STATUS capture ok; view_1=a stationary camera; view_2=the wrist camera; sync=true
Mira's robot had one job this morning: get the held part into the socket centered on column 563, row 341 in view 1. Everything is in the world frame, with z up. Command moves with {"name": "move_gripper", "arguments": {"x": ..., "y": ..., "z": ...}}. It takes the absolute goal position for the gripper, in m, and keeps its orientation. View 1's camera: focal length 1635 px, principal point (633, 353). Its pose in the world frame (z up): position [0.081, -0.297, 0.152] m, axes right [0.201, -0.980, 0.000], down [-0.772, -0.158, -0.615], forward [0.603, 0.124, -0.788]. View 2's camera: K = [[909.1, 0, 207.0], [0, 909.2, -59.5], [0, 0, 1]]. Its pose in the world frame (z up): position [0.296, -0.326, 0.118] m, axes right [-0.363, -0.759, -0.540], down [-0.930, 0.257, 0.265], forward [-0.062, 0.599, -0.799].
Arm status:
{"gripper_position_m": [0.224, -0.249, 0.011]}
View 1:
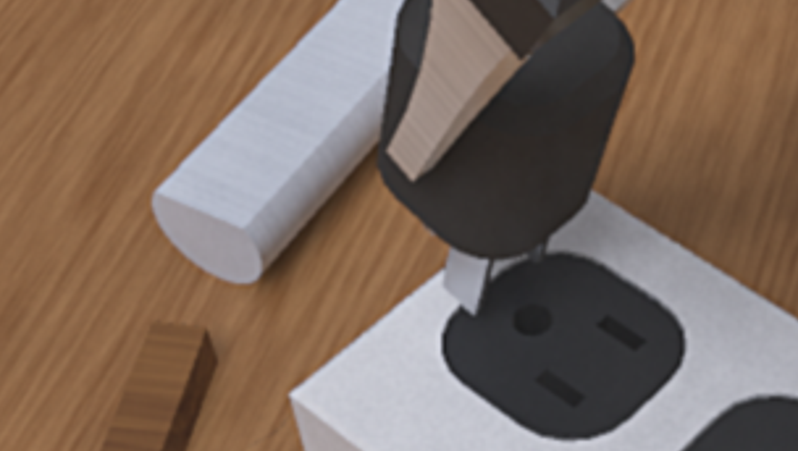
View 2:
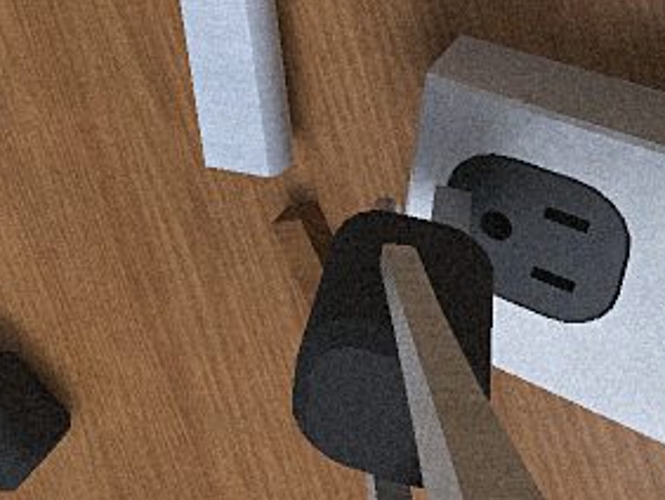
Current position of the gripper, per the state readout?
[0.224, -0.249, 0.011]
